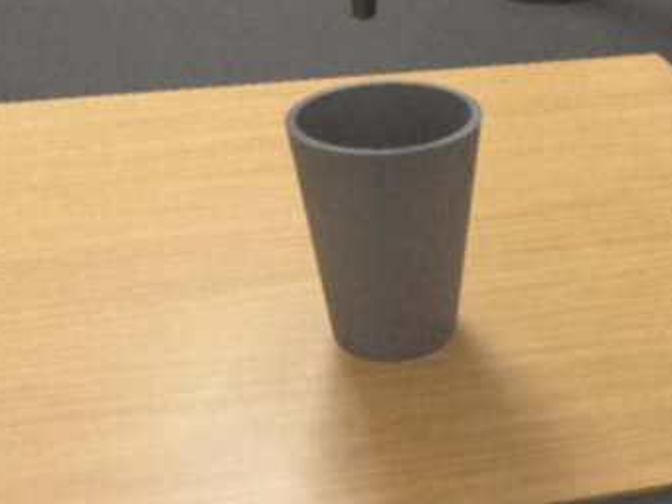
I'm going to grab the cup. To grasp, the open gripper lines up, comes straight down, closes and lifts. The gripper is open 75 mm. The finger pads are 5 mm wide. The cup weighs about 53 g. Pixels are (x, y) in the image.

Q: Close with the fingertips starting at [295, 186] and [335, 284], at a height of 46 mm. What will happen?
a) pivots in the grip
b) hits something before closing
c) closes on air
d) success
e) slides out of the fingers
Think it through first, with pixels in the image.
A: Way in: clear.
The fingers overlap it by 41 mm from their tips.
They meet a corner or a slope.
That's too steep for friction to hold.
Answer: e
